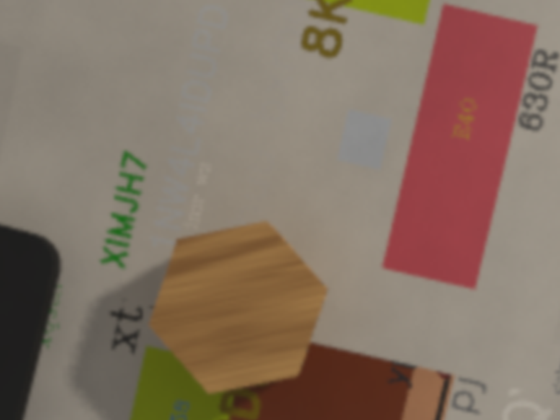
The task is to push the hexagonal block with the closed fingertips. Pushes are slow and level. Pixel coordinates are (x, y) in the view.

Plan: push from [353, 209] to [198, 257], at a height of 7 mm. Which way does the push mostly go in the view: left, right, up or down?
left

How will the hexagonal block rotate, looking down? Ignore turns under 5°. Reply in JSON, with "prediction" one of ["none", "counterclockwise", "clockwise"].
{"prediction": "counterclockwise"}
